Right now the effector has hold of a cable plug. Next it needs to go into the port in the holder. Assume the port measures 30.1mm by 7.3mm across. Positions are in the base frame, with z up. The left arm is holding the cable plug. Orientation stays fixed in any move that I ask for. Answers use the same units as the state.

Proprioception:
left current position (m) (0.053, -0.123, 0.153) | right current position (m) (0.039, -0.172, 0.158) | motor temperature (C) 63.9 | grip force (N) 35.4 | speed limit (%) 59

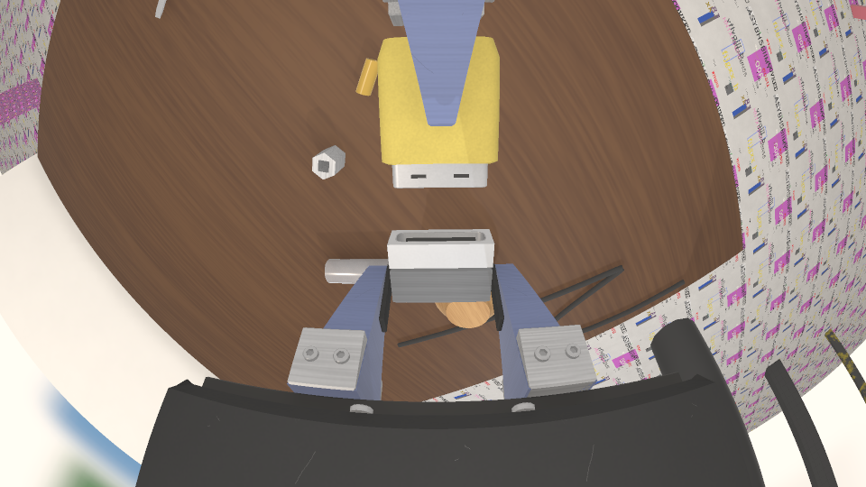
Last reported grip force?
35.4 N
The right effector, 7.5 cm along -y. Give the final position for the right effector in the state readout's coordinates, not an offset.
(0.039, -0.247, 0.158)
